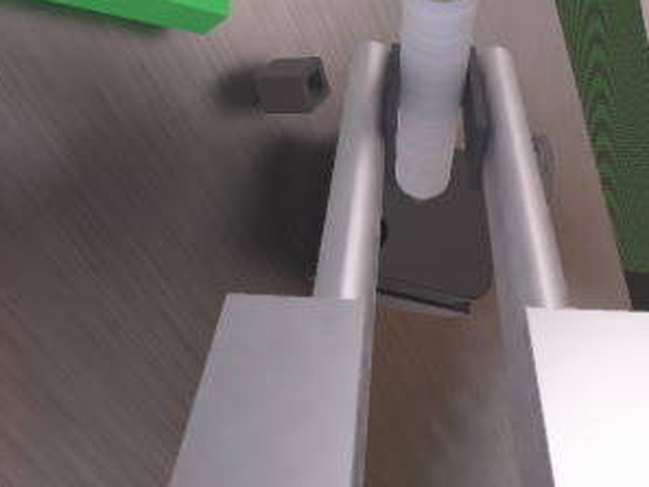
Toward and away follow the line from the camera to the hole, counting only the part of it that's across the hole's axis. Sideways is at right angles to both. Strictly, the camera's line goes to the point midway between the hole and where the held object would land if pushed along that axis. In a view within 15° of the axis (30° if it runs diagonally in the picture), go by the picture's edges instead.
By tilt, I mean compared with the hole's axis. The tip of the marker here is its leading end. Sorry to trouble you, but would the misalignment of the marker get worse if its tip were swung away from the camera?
Yes

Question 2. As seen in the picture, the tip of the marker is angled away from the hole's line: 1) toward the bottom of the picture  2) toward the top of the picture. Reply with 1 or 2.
1

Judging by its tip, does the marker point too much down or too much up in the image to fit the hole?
down

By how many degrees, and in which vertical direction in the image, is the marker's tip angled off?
21° down
